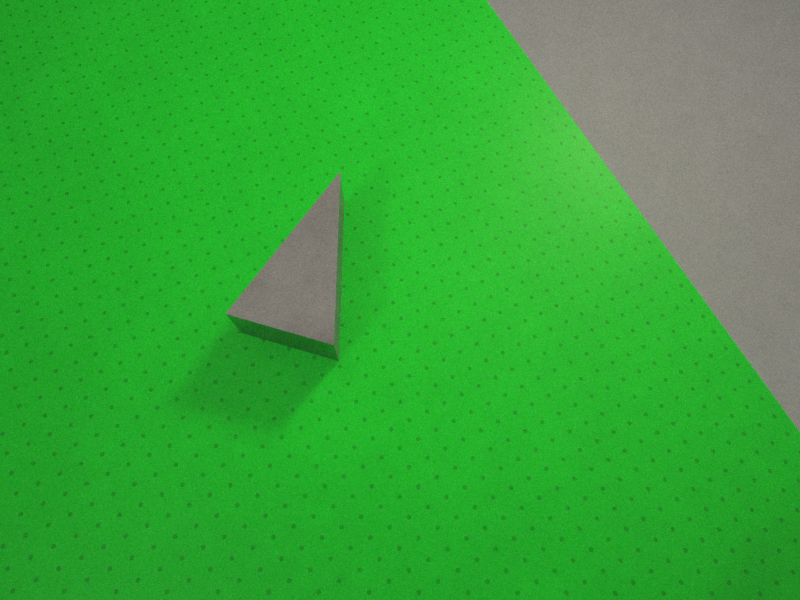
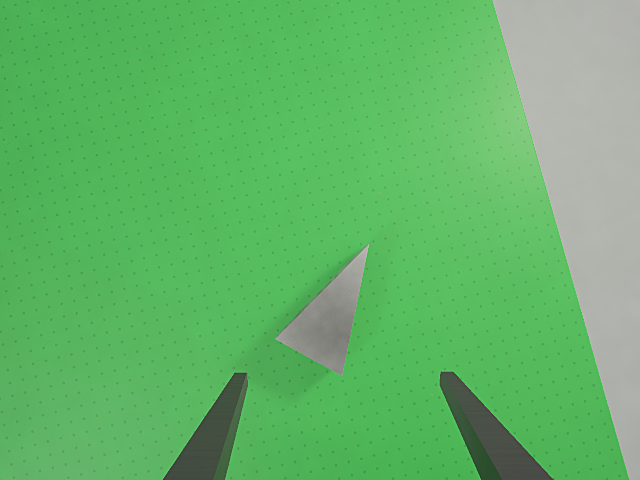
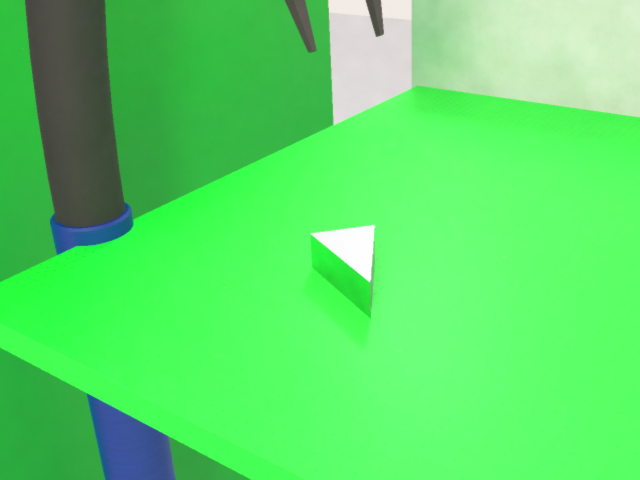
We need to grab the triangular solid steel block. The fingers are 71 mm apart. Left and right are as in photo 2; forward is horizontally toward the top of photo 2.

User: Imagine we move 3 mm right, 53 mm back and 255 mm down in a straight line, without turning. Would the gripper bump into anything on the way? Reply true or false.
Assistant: true
